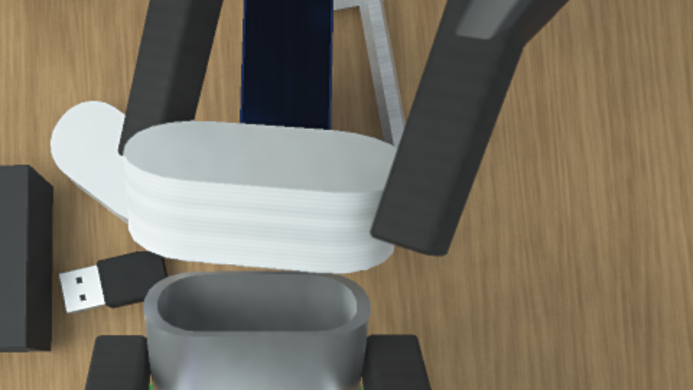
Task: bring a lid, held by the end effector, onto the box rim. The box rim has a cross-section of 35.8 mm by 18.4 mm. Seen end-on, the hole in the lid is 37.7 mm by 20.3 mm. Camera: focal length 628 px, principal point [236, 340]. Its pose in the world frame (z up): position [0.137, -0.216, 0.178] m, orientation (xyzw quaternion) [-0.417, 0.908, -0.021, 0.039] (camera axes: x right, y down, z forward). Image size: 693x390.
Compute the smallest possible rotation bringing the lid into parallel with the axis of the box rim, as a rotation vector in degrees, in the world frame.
[-1, 1, 2]
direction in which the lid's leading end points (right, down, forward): [-0.04, 0.79, 0.61]
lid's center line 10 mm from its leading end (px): [265, 168]
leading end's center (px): [261, 229]
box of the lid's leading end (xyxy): [129, 192, 394, 274]
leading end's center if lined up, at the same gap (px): [257, 248]
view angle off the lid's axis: 63°
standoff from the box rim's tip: 9.5 mm
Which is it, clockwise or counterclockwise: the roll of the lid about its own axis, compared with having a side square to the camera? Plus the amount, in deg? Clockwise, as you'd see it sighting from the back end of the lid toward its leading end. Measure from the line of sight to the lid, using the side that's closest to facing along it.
3° clockwise
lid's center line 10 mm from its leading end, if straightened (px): [262, 168]
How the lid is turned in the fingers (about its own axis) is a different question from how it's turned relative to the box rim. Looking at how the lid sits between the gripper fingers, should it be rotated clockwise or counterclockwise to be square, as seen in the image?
Clockwise
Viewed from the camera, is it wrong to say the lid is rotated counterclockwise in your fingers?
No
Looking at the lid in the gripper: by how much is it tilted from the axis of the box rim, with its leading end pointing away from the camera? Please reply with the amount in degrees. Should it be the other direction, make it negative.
0
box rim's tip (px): [256, 301]
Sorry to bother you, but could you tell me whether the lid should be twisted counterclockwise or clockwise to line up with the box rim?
Counterclockwise
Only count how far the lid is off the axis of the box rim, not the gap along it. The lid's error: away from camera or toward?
Away from the camera.
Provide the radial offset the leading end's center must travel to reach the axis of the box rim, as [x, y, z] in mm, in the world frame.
[-2.8, 3.1, 4.7]
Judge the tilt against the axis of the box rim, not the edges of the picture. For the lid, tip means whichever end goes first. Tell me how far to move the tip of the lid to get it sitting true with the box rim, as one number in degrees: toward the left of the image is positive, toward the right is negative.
-3°
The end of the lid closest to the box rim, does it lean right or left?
It leans left.
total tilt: 3°
